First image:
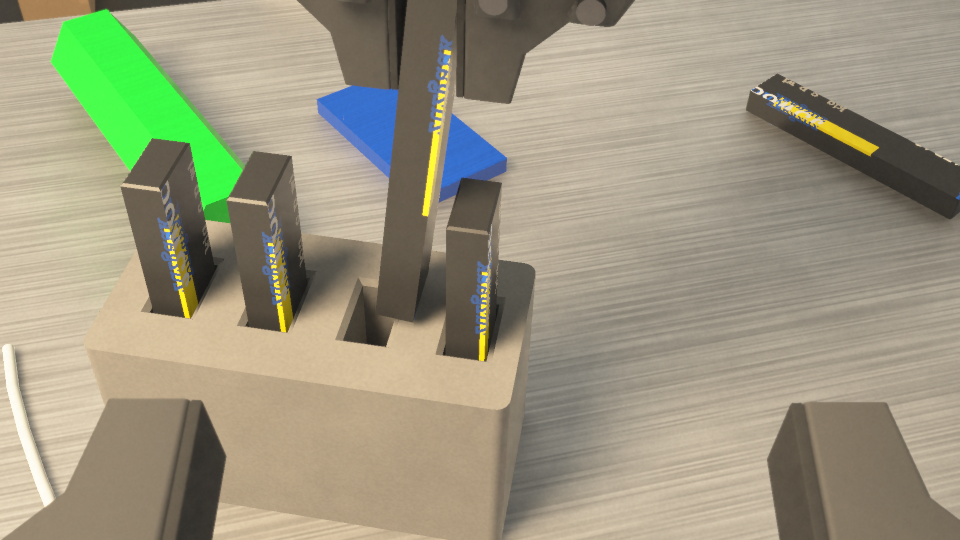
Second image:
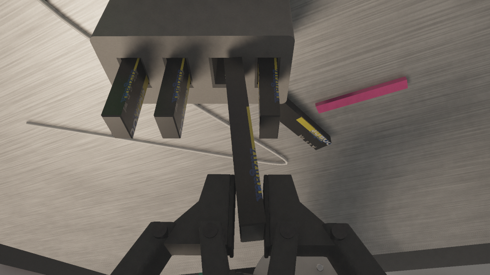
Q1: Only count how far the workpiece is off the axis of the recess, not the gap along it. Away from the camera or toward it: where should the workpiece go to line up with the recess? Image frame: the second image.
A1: Away from it
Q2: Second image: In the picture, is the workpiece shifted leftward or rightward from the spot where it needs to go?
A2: It's shifted rightward.
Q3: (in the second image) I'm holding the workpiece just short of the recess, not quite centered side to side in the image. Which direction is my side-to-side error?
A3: Rightward.
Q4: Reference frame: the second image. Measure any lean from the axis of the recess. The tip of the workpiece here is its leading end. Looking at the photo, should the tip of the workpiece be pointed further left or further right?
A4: It should be pointed further right.
